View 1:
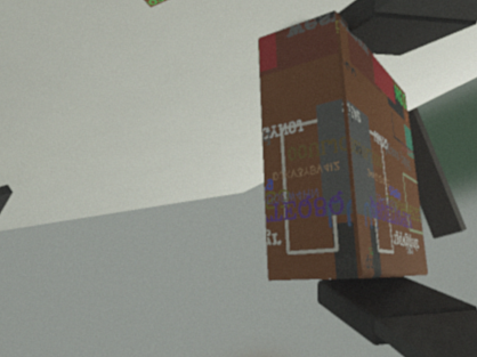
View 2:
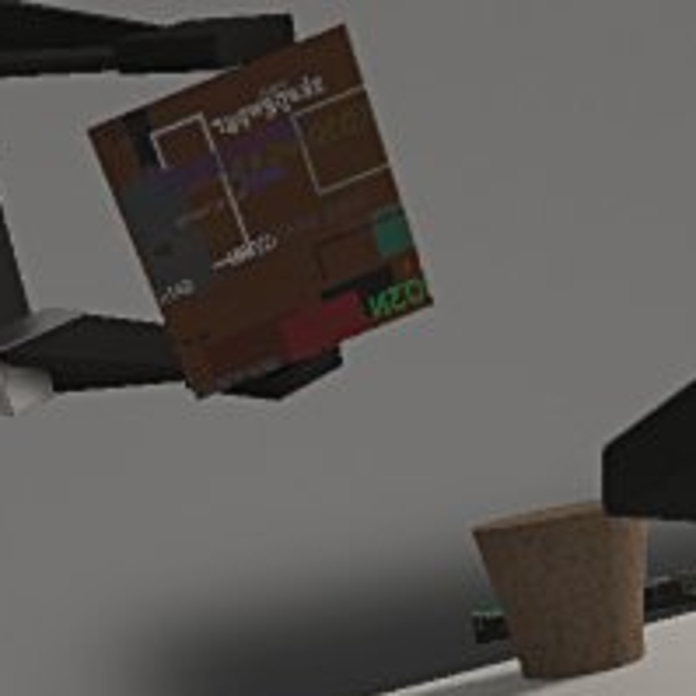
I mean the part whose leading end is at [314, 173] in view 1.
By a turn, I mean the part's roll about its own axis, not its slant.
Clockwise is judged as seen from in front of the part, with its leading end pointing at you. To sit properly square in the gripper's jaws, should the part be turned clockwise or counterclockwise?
clockwise
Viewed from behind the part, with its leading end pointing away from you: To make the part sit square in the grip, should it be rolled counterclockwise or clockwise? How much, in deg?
counterclockwise, 11°
